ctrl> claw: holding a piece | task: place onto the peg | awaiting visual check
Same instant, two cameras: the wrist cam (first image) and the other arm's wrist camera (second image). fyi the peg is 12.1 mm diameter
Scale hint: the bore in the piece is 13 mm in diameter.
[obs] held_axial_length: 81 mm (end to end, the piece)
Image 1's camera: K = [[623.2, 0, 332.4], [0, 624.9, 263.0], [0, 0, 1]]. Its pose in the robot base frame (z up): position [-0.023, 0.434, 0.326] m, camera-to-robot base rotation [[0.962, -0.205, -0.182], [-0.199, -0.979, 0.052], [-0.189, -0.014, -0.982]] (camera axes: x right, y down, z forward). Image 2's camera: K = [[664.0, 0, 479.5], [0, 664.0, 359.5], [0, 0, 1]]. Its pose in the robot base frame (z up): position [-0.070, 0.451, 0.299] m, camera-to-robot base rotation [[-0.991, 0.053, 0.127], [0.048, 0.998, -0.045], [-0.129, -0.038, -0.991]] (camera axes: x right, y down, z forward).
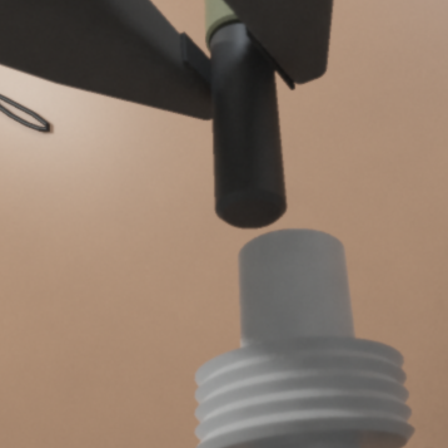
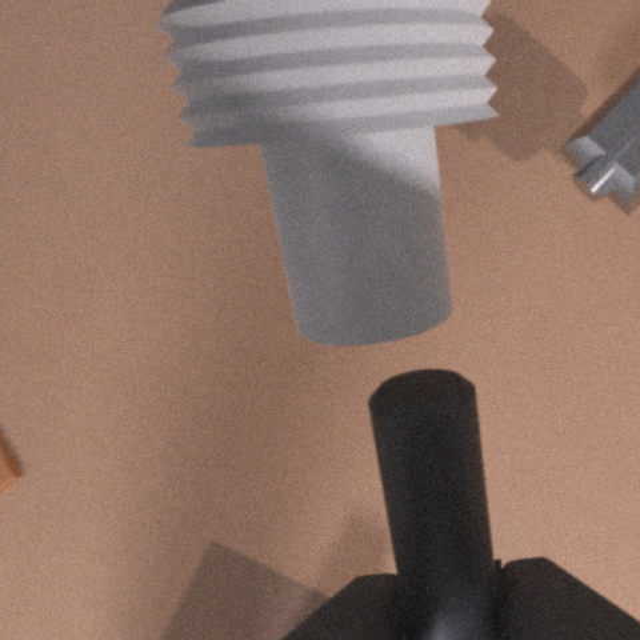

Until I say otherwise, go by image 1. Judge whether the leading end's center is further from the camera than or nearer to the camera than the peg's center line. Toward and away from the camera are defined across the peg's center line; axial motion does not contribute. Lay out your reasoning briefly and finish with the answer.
Image 1: leading end at [291, 254], peg at [251, 214]
Image 2: leading end at [376, 318], peg at [420, 385]
Let g be the gap along the axis, d the offset away from image 1's camera, and s the offset to the right in image 1
s ≈ 6.1 mm
In image 1 it looks 6.9 mm out along the axis: 0.86 g + 0.51 d - 0.02 s = 6.9
In image 2 it looks -4.0 mm across the axis (right is positive): 0.52 d - 0.86 s = -4.0
Solving: g = 6.7 mm, d = 2.4 mm
Answer: Further
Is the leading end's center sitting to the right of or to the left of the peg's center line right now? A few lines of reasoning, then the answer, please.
Leading end at [291, 254], peg at [251, 214]
Gap along the axis ≈ 6.7 mm
Pushed straight on, it lands at [288, 219]
Its miss has a component of 36.5 px to the right
Scale that way ≈ 5.94 px/mm
Offset = 36.5 / 5.94 = 6.1 mm
Answer: Right
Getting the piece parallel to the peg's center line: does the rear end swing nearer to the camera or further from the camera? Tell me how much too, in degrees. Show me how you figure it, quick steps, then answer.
If it were straight, the piece would be seen about 63° from end-on
It's seen about 62° from end-on
Its rear end leans 63 - 62 = 1° nearer to the camera, so its leading end points further from the camera
Answer: Further, 1°
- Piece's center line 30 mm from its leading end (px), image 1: [305, 437]
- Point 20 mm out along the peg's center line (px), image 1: [258, 327]
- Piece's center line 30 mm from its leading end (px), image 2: [331, 27]
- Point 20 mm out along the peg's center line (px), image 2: [395, 201]
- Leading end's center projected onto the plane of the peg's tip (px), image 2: [384, 372]
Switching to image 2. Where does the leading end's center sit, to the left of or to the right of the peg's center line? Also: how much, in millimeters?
Left, 3.8 mm
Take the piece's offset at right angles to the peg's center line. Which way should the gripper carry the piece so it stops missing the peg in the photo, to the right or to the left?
It should carry it to the right.
